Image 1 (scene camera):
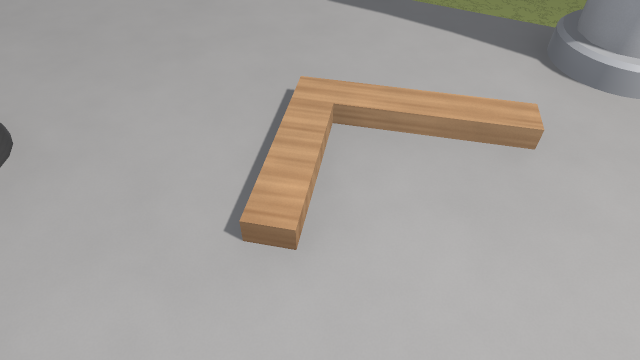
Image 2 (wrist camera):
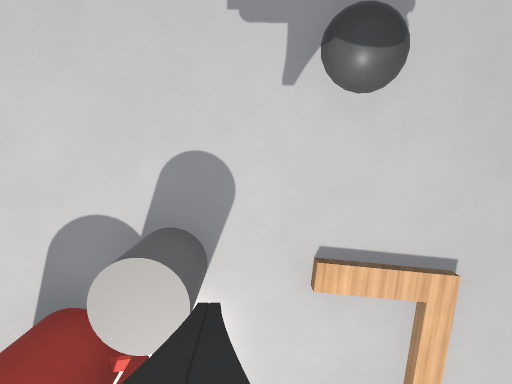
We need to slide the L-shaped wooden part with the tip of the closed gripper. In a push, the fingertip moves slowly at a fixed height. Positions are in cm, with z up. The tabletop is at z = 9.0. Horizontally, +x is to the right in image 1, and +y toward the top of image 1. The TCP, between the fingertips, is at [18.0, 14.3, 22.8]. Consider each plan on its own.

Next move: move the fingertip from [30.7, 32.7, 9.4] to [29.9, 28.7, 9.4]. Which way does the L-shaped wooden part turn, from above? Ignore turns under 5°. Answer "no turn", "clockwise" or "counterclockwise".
clockwise

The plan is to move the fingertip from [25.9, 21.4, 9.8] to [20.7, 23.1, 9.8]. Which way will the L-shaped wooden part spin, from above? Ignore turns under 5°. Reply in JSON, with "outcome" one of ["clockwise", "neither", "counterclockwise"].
{"outcome": "clockwise"}

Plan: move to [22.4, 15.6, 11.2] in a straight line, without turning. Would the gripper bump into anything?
No

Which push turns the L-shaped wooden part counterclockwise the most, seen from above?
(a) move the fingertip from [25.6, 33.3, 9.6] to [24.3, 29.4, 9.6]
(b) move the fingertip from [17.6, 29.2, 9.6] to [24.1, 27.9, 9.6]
(a)

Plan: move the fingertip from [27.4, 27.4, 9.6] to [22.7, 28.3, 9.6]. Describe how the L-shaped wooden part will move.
It slides along with almost no turn.

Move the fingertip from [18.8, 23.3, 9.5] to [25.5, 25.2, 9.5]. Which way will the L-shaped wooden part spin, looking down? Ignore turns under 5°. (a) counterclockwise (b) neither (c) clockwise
a

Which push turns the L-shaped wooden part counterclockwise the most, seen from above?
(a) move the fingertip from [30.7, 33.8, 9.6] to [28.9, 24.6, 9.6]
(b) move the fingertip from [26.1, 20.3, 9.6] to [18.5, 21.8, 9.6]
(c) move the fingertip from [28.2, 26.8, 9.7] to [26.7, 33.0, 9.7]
(c)

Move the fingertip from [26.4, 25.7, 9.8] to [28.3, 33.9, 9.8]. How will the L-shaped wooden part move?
It slides along with almost no turn.

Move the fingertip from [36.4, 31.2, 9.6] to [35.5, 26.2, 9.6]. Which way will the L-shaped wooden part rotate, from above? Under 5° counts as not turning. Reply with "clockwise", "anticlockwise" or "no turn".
clockwise

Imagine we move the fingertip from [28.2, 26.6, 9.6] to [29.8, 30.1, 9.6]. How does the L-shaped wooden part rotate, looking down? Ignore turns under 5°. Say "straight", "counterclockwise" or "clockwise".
counterclockwise

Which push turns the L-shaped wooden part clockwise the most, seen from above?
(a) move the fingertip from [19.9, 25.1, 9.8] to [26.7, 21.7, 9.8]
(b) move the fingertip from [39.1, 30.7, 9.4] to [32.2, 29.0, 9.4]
(b)

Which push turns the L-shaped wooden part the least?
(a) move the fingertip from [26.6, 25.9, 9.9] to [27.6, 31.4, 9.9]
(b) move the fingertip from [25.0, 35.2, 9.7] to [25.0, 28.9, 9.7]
(a)
